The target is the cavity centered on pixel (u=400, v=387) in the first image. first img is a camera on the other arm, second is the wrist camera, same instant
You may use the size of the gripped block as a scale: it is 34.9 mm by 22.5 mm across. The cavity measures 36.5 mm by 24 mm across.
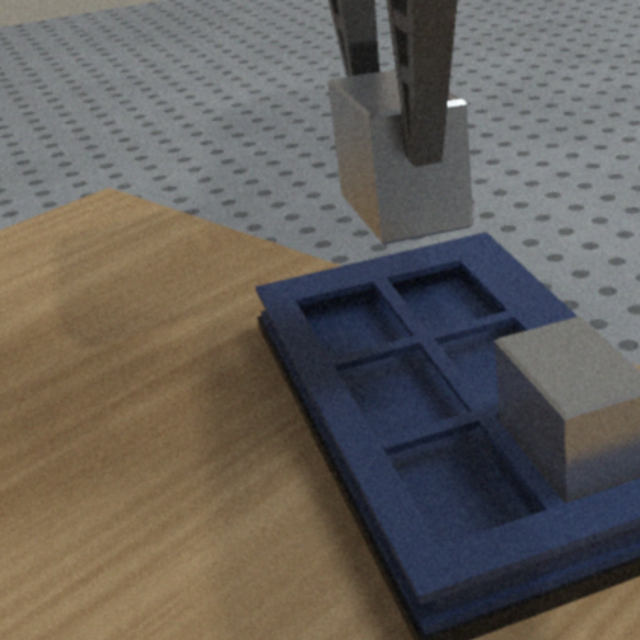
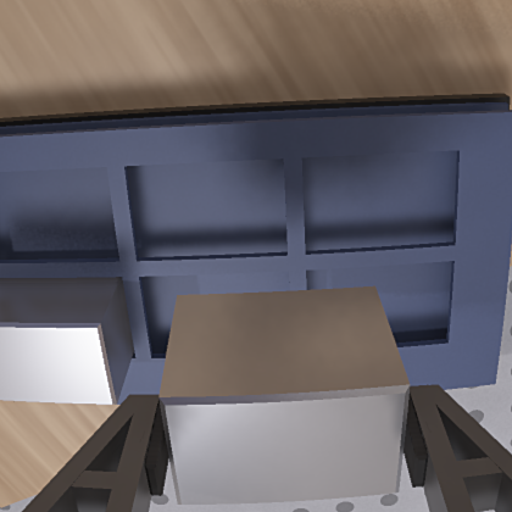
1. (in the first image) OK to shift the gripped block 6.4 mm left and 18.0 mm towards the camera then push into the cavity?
No. Tilt the gripped block's rear end 2 degrees towards the camera, pivoting on its leading end. Then make that move, and slide it straight in.
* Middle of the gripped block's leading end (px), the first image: (405, 212)
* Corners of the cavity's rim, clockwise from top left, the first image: (333, 365), (419, 342), (472, 411), (377, 439)
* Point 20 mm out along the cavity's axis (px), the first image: (391, 318)
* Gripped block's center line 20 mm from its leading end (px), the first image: (397, 132)
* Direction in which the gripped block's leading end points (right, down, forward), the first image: [0.04, 0.86, 0.51]
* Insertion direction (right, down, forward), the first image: [0.05, 0.84, 0.54]
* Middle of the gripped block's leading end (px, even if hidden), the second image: (278, 341)
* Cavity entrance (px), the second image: (207, 212)
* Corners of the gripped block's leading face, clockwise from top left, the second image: (182, 296), (370, 288), (366, 380), (193, 388)
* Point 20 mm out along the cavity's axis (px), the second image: (198, 247)
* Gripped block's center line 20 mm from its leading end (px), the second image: (283, 411)
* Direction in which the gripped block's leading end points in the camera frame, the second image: [-0.05, -0.31, 0.95]
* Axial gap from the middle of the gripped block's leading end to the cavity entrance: 39.0 mm
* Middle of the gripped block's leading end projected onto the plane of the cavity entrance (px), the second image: (276, 252)
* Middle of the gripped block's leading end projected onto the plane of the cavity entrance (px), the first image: (420, 347)
